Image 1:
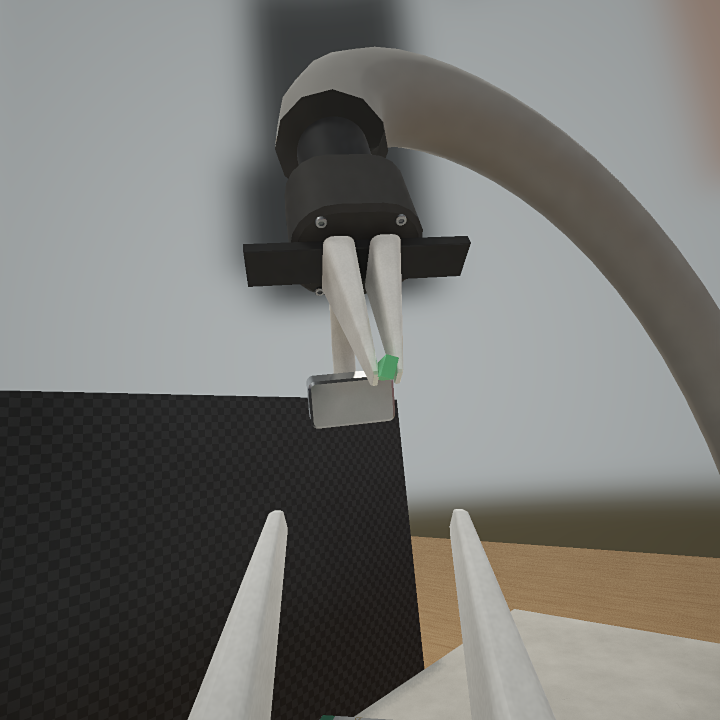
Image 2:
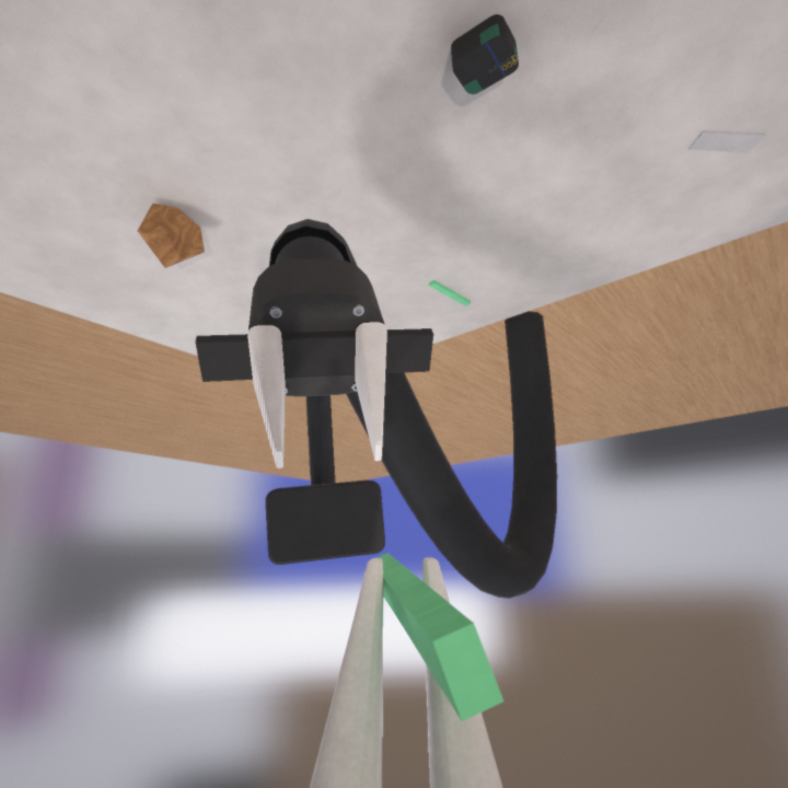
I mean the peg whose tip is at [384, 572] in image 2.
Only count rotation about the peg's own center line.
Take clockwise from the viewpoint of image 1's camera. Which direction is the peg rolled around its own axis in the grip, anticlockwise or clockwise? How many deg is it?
Clockwise, 20°
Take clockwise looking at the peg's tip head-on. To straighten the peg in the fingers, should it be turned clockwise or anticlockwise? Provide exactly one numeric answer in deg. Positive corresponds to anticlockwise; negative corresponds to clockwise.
20
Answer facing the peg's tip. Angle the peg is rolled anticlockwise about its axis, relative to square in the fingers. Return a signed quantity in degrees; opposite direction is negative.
-20
